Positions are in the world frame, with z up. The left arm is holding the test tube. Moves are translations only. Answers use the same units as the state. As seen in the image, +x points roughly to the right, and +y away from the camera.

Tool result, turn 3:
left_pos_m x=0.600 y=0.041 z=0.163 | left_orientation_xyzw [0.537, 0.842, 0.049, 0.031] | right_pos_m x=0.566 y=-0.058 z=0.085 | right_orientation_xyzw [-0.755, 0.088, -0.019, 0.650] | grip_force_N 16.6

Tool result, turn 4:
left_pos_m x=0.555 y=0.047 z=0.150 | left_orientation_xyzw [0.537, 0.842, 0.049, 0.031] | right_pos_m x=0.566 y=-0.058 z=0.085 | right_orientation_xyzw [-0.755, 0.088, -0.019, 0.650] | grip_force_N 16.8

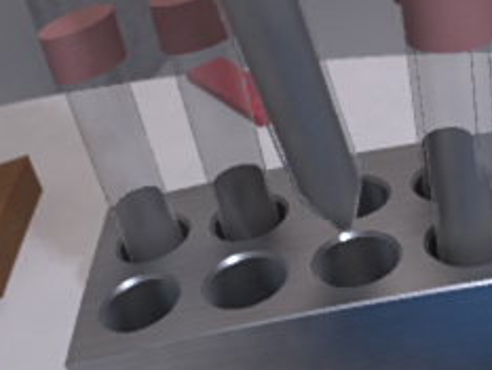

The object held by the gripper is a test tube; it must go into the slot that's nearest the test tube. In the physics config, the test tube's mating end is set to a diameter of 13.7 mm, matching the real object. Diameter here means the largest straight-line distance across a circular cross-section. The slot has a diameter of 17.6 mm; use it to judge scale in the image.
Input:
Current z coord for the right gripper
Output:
0.085

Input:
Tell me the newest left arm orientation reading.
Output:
[0.537, 0.842, 0.049, 0.031]

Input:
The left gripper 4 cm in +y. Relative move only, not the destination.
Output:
x=0.000 y=0.040 z=0.000
